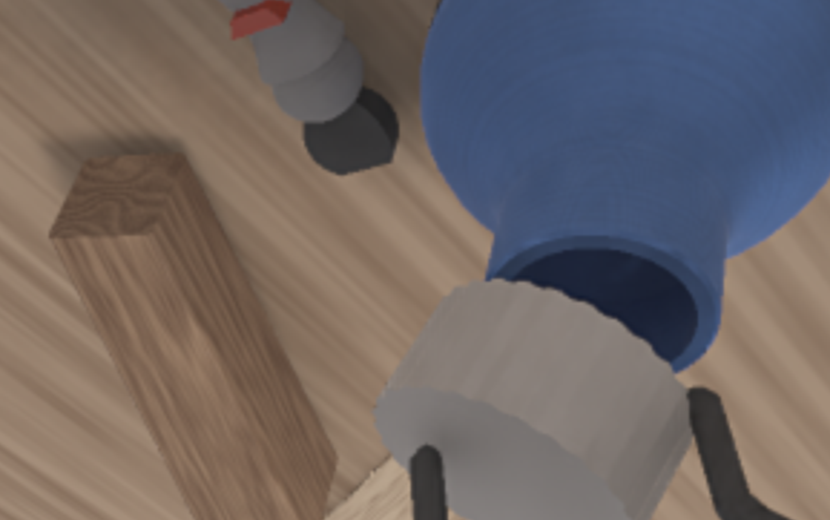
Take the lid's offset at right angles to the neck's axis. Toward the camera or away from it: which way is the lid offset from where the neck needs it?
Away
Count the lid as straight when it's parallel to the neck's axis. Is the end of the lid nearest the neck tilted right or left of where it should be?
right
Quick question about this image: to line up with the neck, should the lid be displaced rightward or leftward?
It should be displaced rightward.
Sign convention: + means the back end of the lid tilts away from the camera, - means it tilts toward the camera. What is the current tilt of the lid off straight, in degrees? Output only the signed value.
+8.8
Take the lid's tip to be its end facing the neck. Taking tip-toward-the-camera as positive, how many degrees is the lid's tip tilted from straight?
8.8 degrees
